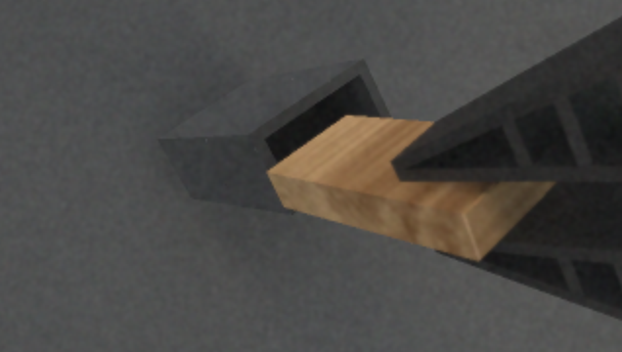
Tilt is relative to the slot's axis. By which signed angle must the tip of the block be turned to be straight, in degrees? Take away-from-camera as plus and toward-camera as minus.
+2°
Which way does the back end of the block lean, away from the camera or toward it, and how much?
Away from the camera, 2 degrees.
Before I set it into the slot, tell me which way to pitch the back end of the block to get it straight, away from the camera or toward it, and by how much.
Toward the camera by 2°
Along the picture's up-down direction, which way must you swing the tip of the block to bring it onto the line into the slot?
Downward
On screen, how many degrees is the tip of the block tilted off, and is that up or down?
5°, up
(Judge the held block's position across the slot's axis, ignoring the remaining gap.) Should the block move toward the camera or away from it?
away
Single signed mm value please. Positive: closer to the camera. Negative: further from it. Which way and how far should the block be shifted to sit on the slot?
-5
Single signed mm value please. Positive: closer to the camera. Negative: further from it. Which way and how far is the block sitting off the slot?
5
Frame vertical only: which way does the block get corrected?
Toward the top
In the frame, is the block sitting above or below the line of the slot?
Below
